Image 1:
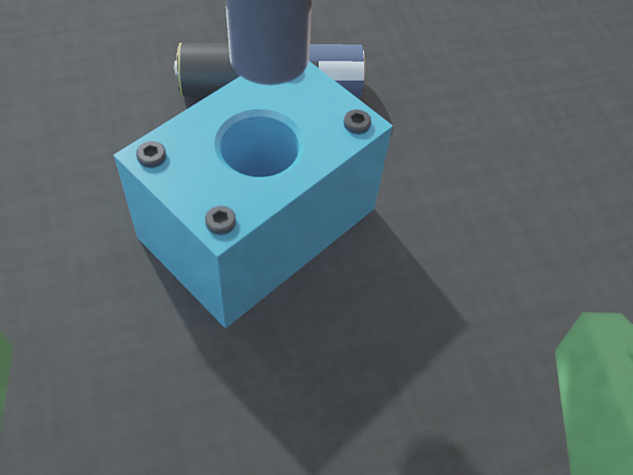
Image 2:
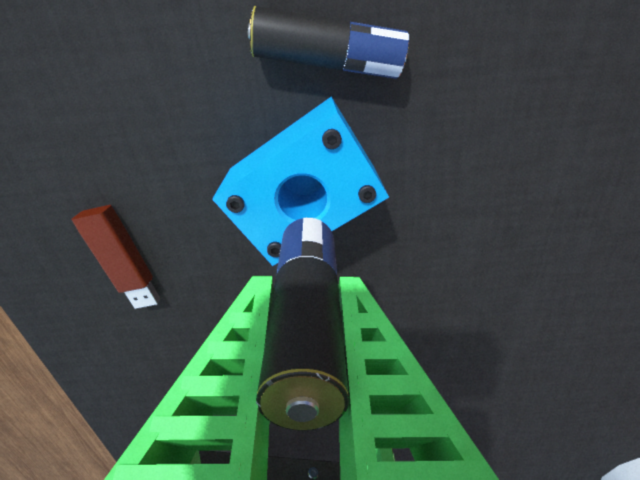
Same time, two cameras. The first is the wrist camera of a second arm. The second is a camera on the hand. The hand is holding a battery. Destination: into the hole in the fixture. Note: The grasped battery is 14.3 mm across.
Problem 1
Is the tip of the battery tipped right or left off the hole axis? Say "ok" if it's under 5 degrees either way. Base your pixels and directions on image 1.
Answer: ok
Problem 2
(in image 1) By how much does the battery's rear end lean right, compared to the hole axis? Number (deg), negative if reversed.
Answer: -1
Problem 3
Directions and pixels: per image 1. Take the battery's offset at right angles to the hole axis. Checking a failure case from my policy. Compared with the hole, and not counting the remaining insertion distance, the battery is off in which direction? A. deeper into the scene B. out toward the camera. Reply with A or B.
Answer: B
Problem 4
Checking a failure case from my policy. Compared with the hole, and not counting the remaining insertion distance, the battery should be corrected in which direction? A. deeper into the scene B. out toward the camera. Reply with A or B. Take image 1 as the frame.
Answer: A
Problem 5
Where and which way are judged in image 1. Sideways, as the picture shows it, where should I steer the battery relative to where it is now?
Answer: Further left
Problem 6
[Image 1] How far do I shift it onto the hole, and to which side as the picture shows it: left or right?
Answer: 2 mm to the left
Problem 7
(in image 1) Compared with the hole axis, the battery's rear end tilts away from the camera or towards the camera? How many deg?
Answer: 0 degrees
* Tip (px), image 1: (269, 58)
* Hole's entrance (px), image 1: (259, 142)
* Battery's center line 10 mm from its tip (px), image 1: (269, 13)
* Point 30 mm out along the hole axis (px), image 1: (258, 30)
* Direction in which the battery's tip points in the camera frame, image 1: [-0.04, 0.54, 0.84]
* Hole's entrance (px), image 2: (302, 200)
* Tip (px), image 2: (308, 240)
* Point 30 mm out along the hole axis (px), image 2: (300, 247)
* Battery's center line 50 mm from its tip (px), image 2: (302, 405)
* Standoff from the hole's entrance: 24 mm
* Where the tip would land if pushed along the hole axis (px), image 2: (308, 203)
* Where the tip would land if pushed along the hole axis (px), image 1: (269, 145)
